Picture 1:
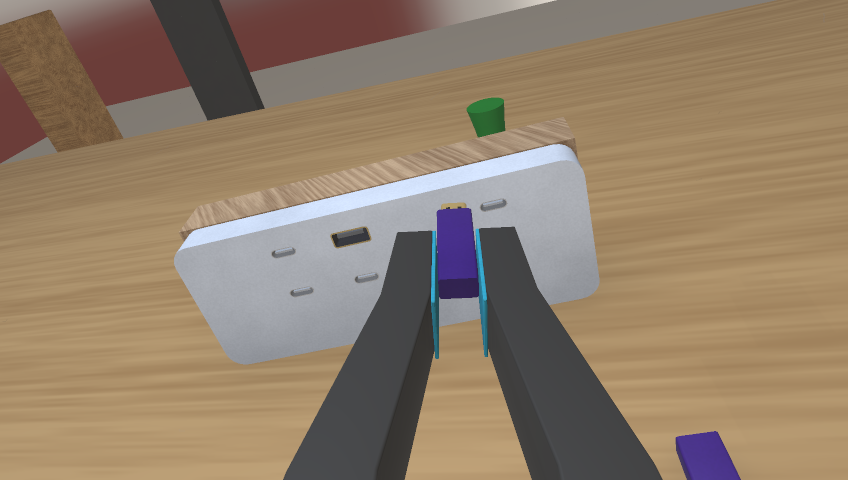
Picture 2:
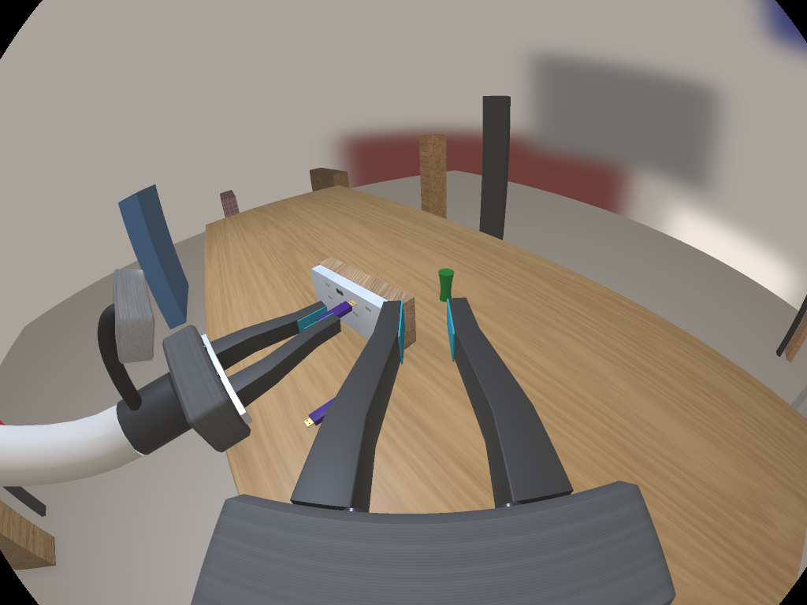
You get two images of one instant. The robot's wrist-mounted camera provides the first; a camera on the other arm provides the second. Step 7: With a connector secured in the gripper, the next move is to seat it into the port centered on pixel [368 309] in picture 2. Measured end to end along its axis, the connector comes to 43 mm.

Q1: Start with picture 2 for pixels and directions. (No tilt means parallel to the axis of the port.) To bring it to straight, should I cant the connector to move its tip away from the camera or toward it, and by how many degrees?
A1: Tip away from the camera, 1.9°

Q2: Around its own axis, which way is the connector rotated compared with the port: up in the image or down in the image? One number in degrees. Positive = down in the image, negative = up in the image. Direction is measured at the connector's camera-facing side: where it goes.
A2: 11.2

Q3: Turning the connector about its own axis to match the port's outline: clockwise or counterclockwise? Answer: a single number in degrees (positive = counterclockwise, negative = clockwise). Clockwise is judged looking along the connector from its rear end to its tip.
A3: 11.2

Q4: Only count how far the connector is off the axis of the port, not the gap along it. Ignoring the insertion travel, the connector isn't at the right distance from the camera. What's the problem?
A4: It's too far from the camera.

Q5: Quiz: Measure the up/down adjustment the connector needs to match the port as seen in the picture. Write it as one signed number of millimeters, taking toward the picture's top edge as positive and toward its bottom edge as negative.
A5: -13.0 mm

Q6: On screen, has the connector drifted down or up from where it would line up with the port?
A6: Up
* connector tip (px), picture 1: [453, 205]
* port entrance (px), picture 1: [493, 205]
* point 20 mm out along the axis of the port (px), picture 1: [498, 235]
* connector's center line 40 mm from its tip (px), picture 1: [458, 282]
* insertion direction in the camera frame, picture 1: [0.02, -0.52, 0.85]
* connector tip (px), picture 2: [354, 302]
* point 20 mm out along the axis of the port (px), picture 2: [352, 318]
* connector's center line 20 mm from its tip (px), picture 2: [338, 311]
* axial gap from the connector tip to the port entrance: 6.9 mm
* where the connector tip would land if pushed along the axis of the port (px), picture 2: [359, 299]
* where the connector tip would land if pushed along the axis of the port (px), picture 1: [453, 196]

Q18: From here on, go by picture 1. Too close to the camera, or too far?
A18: Too close.
